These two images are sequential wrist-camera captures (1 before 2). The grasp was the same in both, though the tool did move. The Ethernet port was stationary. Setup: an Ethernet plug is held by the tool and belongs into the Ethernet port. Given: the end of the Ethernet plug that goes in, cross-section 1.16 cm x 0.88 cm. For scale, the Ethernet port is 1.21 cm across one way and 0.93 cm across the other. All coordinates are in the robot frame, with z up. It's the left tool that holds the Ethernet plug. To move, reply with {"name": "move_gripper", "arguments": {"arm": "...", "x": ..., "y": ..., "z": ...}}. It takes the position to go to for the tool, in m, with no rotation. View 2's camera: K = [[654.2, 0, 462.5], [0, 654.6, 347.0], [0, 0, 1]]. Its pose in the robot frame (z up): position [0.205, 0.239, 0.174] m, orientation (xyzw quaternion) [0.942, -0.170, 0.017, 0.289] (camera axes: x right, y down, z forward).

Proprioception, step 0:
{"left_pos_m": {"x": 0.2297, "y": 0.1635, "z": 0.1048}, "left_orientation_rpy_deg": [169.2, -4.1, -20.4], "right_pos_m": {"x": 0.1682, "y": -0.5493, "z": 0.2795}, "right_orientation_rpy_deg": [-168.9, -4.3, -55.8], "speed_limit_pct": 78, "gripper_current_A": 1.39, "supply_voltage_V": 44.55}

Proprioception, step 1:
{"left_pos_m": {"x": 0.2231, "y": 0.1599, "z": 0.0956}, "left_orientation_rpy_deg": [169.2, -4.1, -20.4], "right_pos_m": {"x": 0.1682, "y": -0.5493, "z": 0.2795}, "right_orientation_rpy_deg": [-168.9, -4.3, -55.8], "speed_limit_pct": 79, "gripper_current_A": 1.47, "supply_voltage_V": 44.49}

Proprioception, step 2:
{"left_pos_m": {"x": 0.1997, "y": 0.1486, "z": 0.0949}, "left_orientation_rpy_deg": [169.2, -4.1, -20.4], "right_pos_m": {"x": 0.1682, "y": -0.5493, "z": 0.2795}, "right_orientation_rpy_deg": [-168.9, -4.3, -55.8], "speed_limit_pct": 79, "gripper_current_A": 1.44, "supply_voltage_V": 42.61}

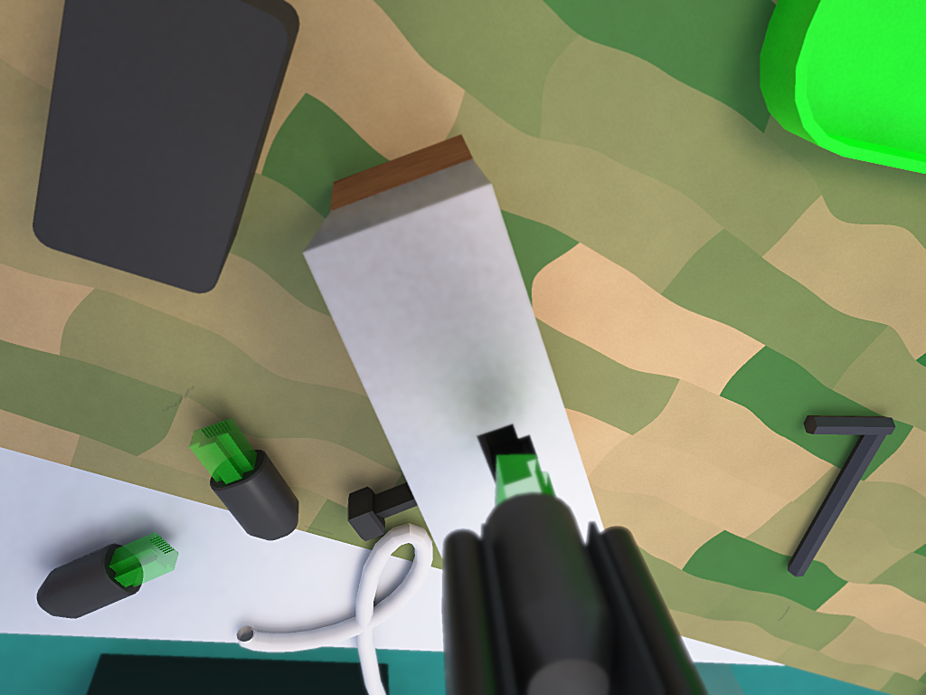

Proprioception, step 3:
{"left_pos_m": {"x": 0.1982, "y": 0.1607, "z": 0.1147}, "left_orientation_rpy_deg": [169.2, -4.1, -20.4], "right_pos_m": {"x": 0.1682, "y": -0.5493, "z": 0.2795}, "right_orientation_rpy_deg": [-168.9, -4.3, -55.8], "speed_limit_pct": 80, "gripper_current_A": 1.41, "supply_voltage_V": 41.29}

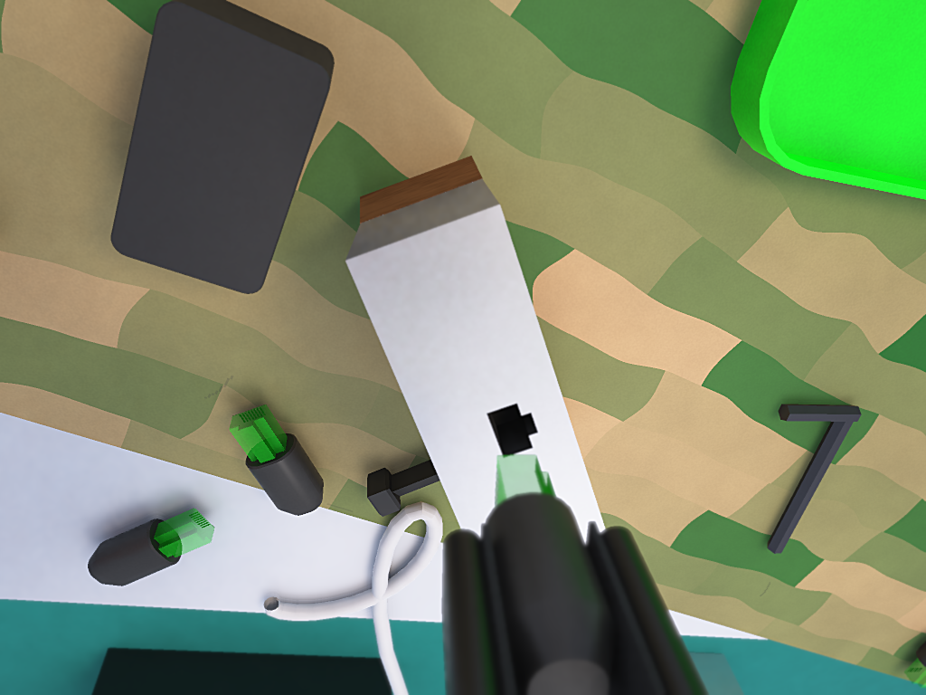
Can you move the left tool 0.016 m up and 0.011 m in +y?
{"name": "move_gripper", "arguments": {"arm": "left", "x": 0.1982, "y": 0.1717, "z": 0.1307}}
